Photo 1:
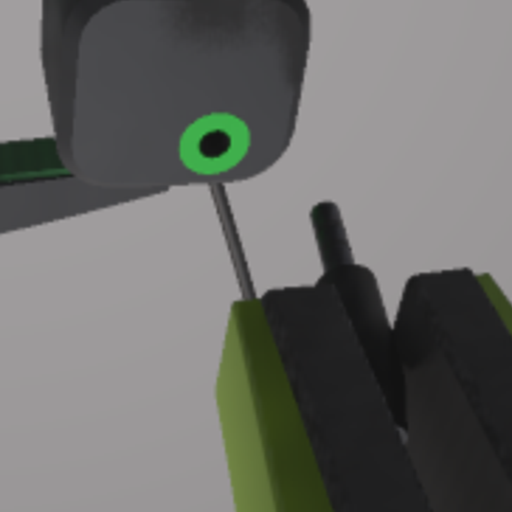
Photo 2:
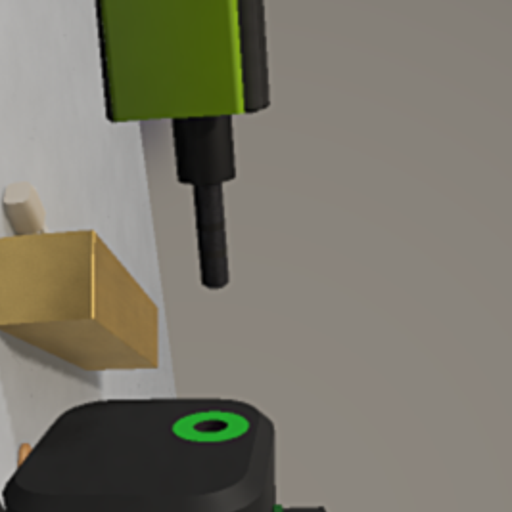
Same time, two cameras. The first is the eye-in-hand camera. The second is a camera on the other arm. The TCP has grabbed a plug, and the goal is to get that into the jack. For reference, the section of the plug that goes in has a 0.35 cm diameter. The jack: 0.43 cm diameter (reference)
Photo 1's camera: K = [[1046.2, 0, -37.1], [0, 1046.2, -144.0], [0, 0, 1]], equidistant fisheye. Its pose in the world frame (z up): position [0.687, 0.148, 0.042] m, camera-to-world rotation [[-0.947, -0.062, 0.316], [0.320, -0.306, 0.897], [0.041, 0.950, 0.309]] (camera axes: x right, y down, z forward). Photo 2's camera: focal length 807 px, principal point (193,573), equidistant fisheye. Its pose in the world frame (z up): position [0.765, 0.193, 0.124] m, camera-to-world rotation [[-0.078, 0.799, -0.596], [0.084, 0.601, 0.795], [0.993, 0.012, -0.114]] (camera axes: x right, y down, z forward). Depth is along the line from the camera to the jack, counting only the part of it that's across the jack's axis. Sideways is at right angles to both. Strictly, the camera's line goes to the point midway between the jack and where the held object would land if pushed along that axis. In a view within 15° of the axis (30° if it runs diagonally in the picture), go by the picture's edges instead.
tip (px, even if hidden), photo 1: (323,210)
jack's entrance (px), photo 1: (214,144)
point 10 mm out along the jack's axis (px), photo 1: (233,189)
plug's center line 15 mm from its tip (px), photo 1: (346,294)
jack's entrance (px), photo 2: (210,426)
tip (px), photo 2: (215,285)
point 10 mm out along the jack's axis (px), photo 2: (206,347)
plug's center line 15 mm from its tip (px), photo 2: (206,169)
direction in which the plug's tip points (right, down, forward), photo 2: [0.08, 0.75, 0.66]
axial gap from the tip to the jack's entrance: 15.1 mm
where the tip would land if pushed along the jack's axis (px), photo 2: (221,397)
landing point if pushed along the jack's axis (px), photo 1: (287,140)
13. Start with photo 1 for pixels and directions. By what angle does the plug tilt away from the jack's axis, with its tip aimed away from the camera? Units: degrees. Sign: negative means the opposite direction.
4
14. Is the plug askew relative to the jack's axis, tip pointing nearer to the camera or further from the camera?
further
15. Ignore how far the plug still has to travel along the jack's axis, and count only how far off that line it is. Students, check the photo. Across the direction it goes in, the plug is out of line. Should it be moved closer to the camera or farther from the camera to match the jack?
Closer
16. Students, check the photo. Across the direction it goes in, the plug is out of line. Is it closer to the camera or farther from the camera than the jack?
Farther
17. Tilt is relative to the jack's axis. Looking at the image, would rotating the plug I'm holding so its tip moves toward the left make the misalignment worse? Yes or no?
No
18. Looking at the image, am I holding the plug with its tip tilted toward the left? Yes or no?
No
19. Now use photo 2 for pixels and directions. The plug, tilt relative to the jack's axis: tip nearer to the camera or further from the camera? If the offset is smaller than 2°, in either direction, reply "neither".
further
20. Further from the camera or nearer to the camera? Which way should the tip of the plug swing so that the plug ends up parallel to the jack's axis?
nearer
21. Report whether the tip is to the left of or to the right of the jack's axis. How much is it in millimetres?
1.5 mm right
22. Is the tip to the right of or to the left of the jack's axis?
right
